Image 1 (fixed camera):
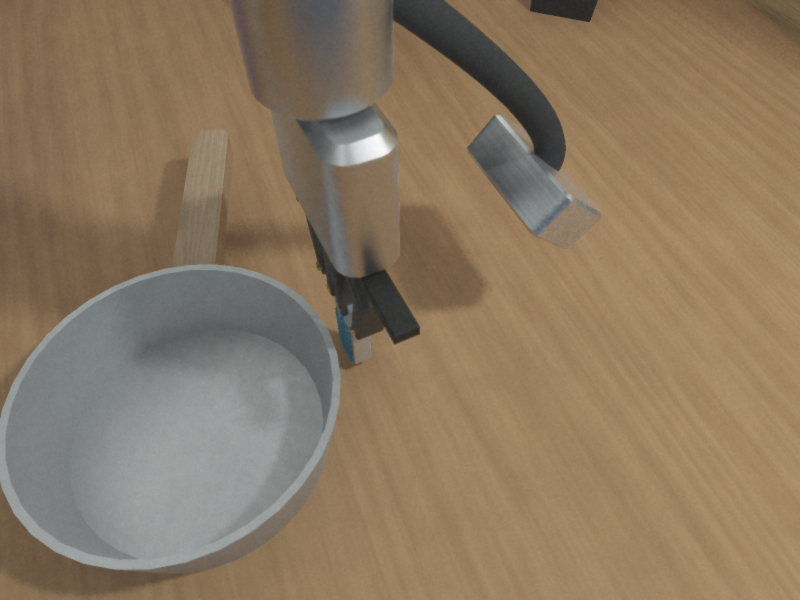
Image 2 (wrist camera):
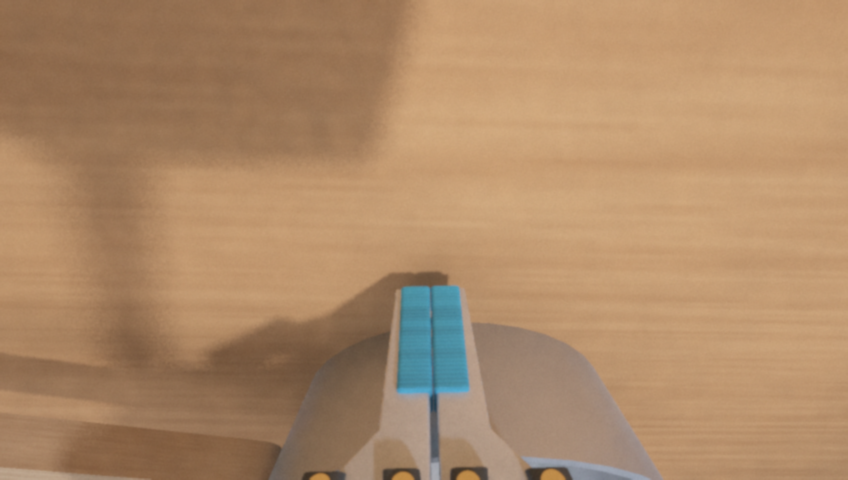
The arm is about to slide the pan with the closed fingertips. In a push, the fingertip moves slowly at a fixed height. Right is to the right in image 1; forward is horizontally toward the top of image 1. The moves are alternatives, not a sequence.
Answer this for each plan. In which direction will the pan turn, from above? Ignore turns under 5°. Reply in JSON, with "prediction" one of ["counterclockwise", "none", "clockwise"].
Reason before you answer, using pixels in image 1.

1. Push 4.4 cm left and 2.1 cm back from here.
Center of mass: [194, 406]
Path: [356, 346] to [268, 382]
Looking along the push, its line passes 0.1 cm right of the center of mass.
That leaves almost no lever to turn it.
Answer: {"prediction": "none"}

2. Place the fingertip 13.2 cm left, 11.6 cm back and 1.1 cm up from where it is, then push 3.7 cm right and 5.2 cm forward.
Center of mass: [194, 406]
Path: [18, 577] to [139, 455]
The line of the push goes through the center of mass.
That leaves almost no lever to turn it.
Answer: {"prediction": "none"}
